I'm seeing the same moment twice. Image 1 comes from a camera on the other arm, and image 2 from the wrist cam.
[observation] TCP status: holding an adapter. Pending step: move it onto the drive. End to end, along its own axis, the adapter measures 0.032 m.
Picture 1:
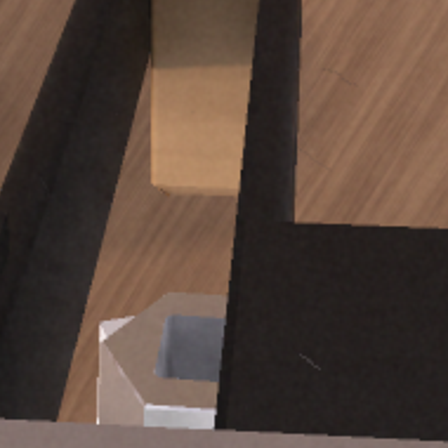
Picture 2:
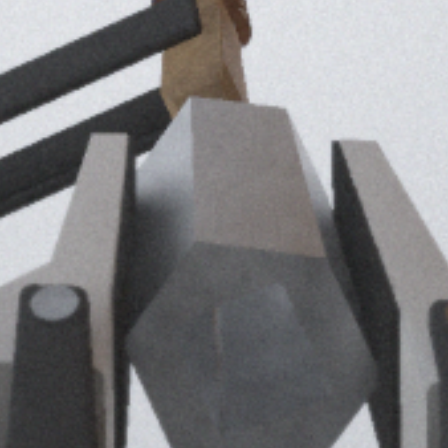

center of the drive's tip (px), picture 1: [211, 177]
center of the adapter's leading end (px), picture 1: [214, 348]
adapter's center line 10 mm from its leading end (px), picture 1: [212, 422]
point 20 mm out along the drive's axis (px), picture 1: [211, 334]
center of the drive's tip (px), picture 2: [206, 112]
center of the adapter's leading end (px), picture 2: [230, 182]
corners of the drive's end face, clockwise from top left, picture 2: [166, 96], [221, 73], [246, 129], [191, 152]
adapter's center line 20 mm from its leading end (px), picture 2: [241, 278]
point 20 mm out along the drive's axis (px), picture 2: [209, 177]
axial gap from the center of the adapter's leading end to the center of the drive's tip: 23.9 mm
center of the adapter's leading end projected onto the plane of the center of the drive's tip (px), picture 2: [223, 104]
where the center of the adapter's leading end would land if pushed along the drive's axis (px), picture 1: [215, 164]
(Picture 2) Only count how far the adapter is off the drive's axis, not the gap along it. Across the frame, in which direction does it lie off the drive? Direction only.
right
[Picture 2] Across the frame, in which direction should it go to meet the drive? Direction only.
left
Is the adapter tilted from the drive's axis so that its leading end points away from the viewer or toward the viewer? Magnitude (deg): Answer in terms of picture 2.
1 deg toward
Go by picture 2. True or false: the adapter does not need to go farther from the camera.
False
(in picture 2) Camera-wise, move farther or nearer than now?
Farther
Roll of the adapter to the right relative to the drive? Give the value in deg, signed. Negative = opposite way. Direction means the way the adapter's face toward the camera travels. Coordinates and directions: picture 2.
-1
